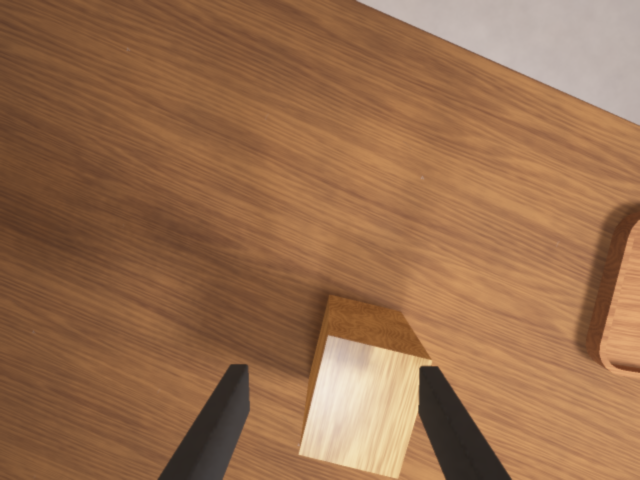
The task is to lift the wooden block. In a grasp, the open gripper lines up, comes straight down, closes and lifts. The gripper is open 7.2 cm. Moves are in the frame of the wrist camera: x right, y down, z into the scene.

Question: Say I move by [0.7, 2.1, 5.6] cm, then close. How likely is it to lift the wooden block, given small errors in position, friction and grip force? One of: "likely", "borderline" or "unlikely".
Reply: borderline

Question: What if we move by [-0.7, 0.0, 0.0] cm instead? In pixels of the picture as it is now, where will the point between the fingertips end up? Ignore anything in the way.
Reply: [316, 388]

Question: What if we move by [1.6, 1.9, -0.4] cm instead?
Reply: [371, 438]
